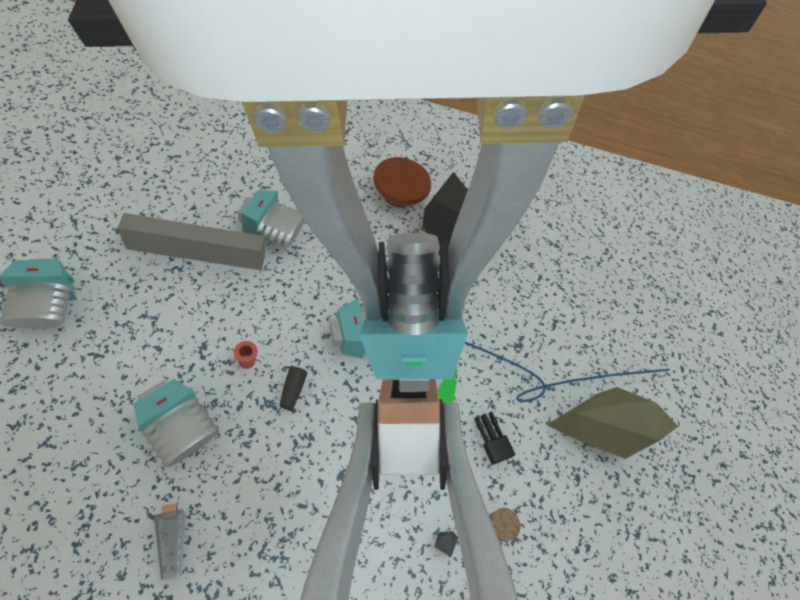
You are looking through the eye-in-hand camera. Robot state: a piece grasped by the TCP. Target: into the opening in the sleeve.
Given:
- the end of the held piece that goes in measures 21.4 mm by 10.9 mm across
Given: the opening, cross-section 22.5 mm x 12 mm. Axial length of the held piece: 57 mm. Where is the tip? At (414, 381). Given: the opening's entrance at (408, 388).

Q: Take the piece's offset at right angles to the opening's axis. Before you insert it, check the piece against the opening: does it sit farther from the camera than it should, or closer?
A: Closer
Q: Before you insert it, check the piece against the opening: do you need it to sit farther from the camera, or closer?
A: Farther
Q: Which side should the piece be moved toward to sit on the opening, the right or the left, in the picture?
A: left
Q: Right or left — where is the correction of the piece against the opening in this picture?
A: Left
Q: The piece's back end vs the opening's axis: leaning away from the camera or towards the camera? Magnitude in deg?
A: 5 degrees towards
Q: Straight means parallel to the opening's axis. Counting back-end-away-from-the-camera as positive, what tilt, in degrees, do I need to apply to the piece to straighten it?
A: 5 degrees
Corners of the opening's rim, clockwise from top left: (395, 380), (423, 380), (424, 397), (392, 397)
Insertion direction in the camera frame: [0.01, 0.99, 0.14]
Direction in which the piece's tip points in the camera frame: [0.01, 0.98, 0.22]
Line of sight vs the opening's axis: 72 degrees
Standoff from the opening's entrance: 4 mm
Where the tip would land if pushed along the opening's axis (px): (414, 392)
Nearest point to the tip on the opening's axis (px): (408, 378)
